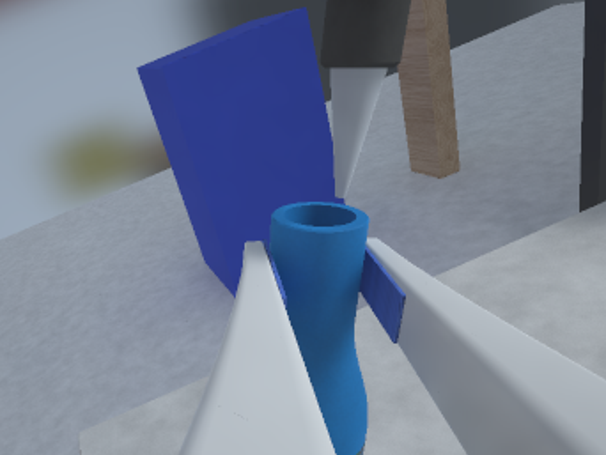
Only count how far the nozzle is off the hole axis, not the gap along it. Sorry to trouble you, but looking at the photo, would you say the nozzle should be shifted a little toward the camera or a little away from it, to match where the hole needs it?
away
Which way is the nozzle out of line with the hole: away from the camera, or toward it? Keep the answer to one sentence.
It is out of line toward the camera.
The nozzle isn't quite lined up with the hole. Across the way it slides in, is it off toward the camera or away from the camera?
toward
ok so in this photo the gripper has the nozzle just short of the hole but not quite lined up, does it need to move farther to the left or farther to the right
farther to the left
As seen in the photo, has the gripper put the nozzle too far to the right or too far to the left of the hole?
It has put it too far to the right.
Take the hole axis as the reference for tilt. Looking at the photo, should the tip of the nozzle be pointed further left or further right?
It should be pointed further right.
